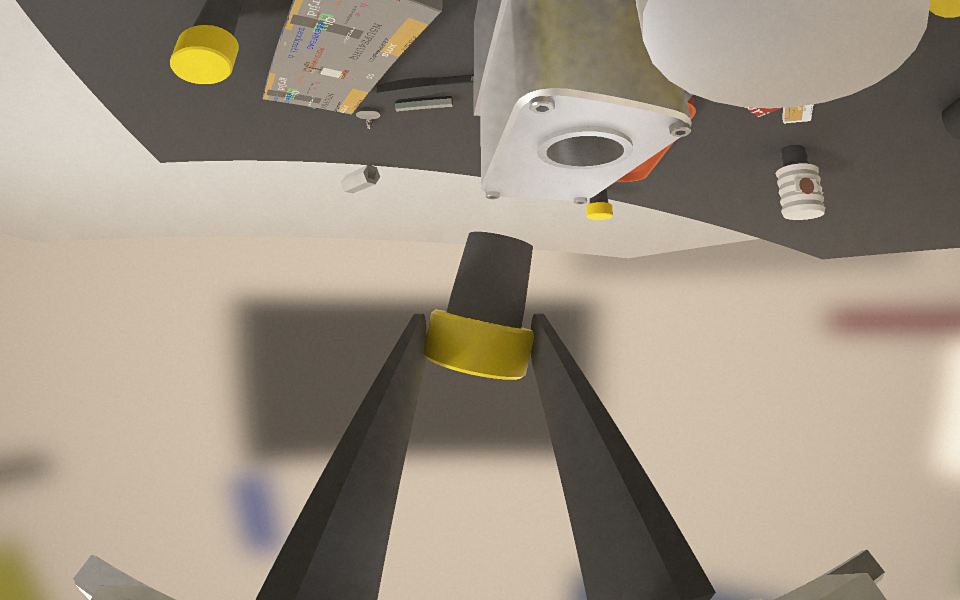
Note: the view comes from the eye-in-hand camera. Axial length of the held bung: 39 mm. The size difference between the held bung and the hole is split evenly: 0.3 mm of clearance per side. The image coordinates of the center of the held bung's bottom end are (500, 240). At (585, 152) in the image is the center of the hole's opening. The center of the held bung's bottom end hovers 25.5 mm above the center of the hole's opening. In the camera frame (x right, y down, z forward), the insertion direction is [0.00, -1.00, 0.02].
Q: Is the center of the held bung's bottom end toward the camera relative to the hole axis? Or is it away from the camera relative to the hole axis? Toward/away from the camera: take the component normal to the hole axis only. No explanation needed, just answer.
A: Away
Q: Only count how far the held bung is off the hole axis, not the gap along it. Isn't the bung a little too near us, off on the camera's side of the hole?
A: No
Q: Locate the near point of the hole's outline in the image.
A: (589, 135)
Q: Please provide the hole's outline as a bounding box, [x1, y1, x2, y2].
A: [546, 135, 623, 166]
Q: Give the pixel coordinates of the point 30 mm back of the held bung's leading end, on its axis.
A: (480, 336)
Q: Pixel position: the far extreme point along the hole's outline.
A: (582, 166)
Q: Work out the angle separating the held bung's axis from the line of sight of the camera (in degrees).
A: 80.0°
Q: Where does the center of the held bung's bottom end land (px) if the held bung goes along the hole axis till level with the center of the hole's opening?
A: (499, 163)
